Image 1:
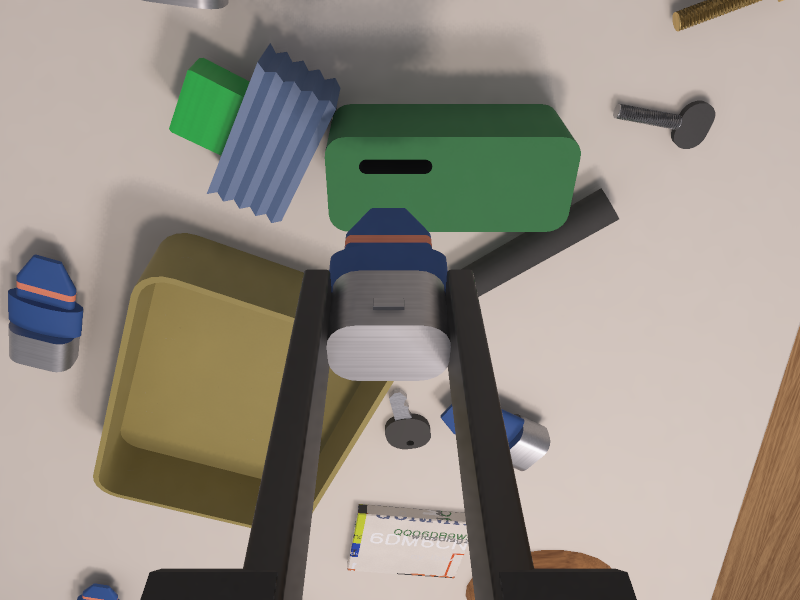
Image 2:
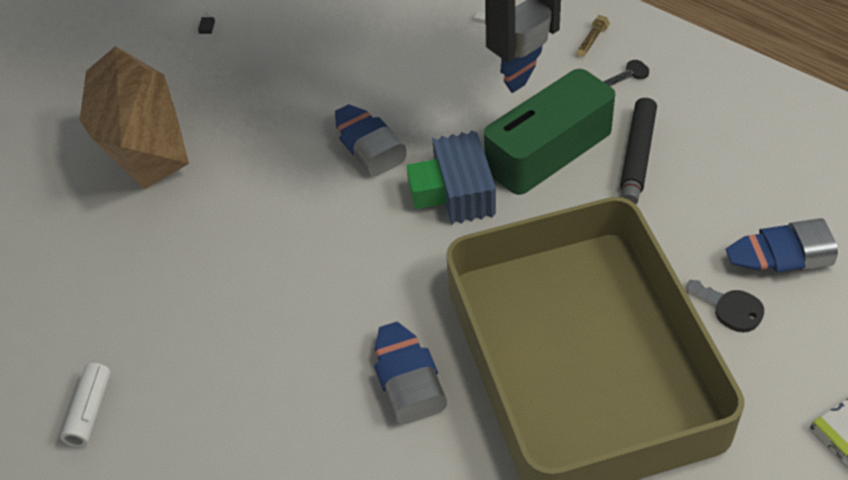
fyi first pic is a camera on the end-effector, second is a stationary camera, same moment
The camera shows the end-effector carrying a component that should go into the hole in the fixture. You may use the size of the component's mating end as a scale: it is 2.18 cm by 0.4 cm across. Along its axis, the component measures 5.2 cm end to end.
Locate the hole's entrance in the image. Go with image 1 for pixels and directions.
(395, 166)
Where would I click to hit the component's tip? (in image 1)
(388, 211)
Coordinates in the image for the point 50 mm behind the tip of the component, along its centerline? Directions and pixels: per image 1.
(388, 347)
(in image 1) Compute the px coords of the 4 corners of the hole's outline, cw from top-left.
(359, 159), (432, 159), (431, 174), (359, 174)
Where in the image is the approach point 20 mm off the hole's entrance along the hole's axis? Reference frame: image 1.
(396, 196)
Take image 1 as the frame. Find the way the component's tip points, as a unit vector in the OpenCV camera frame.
[0.00, -0.68, 0.73]
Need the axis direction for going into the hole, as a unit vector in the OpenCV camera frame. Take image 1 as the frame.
[0.00, -0.60, 0.80]
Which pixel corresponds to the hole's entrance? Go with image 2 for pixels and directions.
(519, 120)
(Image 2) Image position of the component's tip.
(518, 88)
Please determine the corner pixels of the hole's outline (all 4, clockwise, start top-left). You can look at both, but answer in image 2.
(501, 128), (531, 108), (536, 113), (507, 132)
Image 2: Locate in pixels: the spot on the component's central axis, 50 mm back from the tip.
(526, 19)
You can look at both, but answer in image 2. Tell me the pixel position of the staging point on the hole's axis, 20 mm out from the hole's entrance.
(519, 94)
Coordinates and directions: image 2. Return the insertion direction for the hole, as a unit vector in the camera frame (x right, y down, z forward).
[0.06, 0.63, 0.77]
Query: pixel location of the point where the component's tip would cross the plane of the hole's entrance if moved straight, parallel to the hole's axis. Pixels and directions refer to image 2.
(517, 123)
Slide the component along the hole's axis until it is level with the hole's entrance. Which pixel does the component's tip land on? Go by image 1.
(388, 170)
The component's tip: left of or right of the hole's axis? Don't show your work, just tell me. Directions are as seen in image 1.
left
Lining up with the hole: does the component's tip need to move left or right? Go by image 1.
right
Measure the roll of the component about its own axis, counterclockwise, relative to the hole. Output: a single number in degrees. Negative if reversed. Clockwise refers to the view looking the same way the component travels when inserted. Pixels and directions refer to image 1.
0
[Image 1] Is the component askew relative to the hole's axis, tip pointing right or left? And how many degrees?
0°
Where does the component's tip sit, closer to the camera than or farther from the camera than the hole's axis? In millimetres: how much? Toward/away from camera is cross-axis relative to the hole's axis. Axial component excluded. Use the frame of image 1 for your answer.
farther, 1.0 mm
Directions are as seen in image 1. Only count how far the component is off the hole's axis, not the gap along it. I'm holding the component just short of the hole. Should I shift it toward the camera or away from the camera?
I should shift it toward the camera.
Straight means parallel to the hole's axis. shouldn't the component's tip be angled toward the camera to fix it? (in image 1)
no
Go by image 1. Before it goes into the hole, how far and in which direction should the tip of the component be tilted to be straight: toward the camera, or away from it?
6° away from the camera
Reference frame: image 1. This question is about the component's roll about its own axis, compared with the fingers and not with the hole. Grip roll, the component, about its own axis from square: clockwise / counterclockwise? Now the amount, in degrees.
0°
